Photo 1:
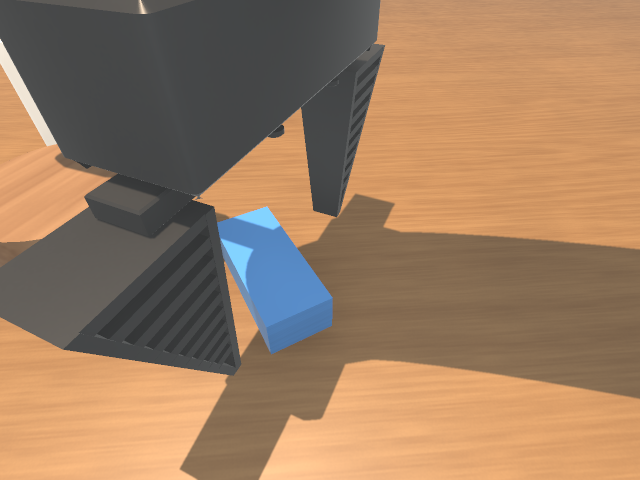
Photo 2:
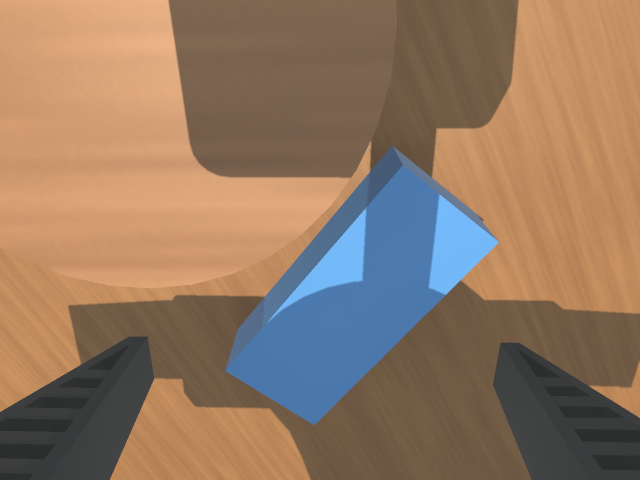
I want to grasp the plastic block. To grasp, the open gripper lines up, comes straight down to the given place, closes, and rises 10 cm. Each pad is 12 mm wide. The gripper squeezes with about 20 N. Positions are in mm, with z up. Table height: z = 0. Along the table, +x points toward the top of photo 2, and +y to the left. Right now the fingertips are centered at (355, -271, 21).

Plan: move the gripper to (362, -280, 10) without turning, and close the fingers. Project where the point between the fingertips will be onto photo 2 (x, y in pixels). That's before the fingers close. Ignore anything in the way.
(358, 310)

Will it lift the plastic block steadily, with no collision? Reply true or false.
true

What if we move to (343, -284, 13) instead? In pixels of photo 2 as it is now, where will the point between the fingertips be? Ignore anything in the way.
(369, 377)
